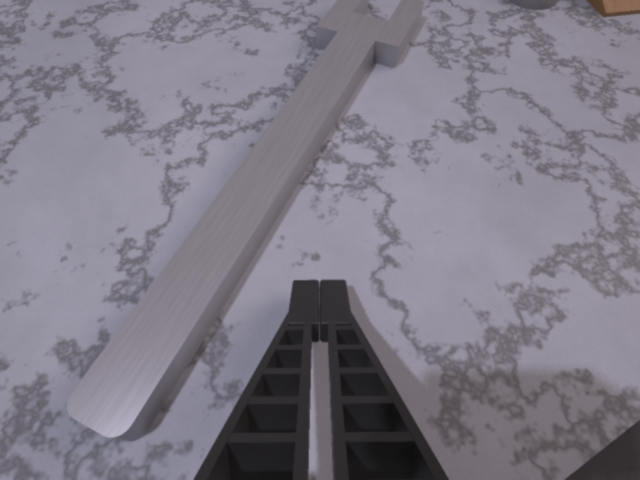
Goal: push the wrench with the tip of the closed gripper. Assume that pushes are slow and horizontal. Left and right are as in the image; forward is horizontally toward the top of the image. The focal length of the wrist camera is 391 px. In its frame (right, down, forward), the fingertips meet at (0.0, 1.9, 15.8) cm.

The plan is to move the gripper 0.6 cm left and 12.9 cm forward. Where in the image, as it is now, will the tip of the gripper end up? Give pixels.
(308, 84)

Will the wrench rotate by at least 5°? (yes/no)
no

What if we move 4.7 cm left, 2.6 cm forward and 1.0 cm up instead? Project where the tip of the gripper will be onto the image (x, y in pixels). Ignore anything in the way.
(206, 219)
